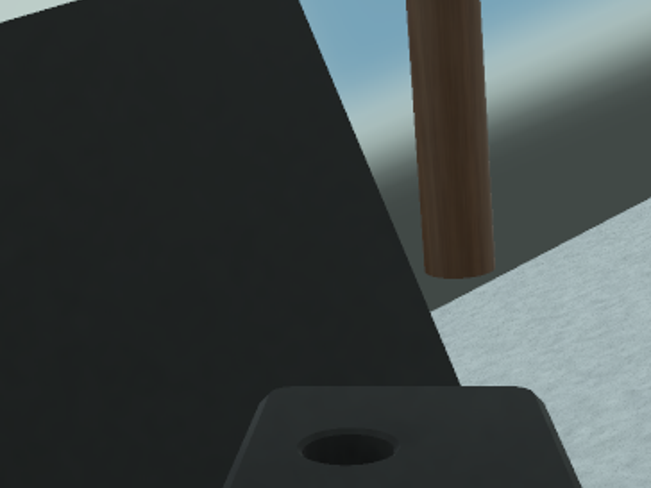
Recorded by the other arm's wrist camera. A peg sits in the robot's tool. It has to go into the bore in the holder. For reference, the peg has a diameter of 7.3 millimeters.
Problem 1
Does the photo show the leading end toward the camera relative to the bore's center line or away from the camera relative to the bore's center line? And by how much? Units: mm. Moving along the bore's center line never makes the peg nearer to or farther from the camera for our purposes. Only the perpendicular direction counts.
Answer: Away, 11 mm
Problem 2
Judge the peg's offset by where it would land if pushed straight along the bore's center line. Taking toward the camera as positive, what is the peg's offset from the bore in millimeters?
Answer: -11 mm
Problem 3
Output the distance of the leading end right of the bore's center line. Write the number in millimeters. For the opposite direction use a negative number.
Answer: +11
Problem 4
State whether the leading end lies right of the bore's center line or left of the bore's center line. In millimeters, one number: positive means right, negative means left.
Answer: +11
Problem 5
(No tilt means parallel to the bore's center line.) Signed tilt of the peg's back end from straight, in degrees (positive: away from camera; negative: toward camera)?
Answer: -4°
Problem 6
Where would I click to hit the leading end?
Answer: (460, 268)
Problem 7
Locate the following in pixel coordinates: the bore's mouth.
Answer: (348, 445)
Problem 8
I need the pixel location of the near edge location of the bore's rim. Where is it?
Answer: (345, 463)
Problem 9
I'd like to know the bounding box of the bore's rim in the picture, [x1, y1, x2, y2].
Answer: [302, 429, 394, 463]
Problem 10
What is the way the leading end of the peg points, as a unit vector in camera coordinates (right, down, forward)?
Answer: [0.07, 0.98, 0.19]
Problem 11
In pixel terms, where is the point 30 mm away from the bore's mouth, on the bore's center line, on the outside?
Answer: (344, 123)
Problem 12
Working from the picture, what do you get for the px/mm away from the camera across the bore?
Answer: 4.0
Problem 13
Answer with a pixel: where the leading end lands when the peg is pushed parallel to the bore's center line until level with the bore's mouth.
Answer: (459, 406)
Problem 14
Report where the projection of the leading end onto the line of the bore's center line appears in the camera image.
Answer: (346, 292)
